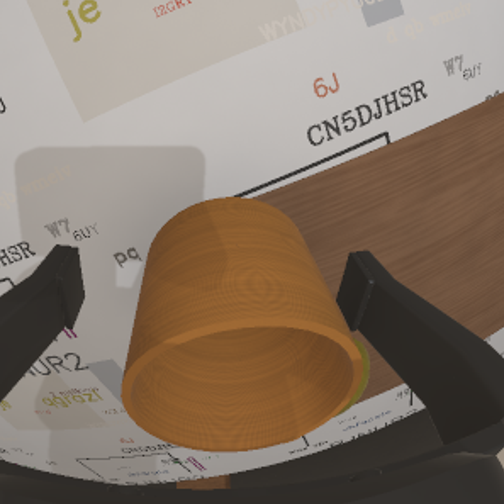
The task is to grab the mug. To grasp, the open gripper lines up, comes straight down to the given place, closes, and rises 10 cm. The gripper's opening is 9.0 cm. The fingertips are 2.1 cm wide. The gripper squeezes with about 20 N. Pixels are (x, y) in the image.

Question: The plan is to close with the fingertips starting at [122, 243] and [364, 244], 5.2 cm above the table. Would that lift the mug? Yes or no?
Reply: No
